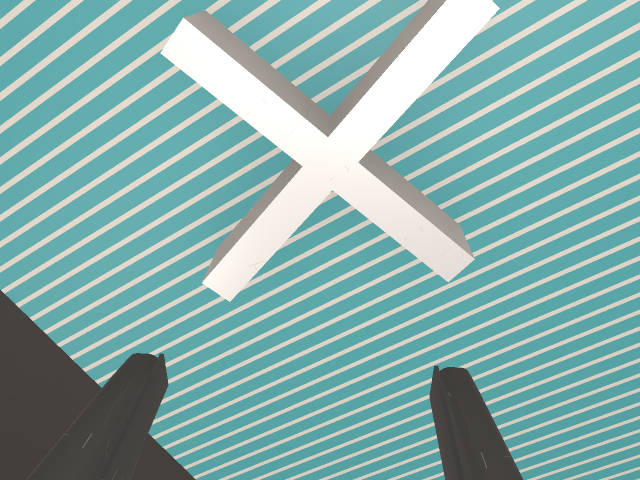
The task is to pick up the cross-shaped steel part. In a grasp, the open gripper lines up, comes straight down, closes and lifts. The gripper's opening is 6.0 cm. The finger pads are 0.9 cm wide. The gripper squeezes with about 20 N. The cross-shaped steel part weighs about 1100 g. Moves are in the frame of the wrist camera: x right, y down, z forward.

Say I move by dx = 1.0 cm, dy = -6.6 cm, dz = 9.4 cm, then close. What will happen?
It's held firmly, and lifts cleanly.
